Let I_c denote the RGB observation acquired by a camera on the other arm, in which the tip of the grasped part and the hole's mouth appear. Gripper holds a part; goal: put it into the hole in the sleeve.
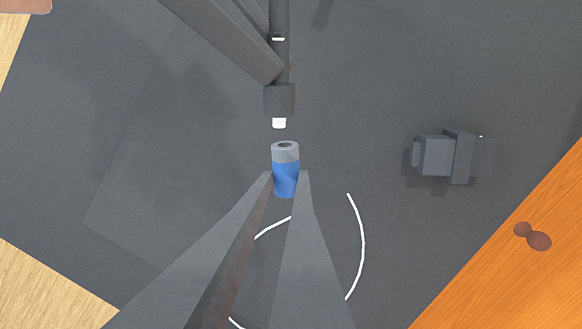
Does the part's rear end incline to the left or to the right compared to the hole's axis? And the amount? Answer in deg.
Right, 4°
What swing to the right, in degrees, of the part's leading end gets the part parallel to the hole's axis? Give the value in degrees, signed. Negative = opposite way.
4
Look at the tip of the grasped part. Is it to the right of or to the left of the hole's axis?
Left
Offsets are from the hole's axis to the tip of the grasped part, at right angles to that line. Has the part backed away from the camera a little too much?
No
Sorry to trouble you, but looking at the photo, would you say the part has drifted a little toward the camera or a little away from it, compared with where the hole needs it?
toward
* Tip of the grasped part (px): (279, 126)
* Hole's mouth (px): (284, 144)
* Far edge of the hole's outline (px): (284, 142)
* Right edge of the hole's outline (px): (291, 144)
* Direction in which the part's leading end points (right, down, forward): [-0.01, 0.92, 0.39]
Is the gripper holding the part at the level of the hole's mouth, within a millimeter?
No
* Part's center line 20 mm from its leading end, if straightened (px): (276, 78)
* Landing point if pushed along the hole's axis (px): (280, 147)
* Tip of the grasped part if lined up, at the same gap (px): (283, 124)
